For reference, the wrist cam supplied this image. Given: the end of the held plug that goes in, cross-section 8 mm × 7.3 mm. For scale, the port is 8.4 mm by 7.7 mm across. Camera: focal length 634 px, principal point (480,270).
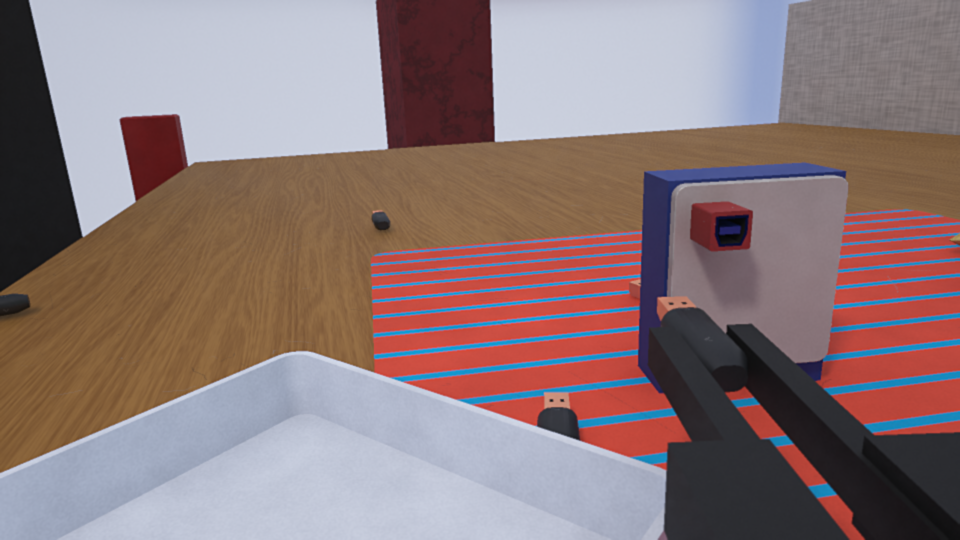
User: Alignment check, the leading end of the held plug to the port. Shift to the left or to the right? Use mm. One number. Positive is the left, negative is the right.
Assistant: -23.4
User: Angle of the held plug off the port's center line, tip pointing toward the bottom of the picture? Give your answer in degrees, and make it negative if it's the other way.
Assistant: 0
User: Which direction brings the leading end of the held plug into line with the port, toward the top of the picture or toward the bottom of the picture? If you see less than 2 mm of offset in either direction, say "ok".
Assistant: Up
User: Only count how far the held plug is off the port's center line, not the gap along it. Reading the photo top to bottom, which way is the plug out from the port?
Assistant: Toward the bottom
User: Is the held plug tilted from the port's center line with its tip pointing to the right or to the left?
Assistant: Right
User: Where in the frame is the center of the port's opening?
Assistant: (731,231)
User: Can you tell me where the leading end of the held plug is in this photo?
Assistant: (671,308)
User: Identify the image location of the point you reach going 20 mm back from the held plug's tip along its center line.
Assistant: (693,336)
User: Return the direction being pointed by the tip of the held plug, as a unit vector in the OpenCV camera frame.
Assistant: [0.01, -0.29, 0.96]
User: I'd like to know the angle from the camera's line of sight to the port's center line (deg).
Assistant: 30
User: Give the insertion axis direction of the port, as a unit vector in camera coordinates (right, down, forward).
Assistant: [-0.09, -0.28, 0.96]
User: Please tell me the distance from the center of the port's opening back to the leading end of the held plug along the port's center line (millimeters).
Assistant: 16.3
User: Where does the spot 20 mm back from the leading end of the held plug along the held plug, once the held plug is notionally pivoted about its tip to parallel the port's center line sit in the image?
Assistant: (701,335)
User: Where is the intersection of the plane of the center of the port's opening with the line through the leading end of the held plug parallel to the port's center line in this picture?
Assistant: (650,290)
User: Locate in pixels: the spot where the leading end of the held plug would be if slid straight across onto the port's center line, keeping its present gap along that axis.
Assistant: (759,244)
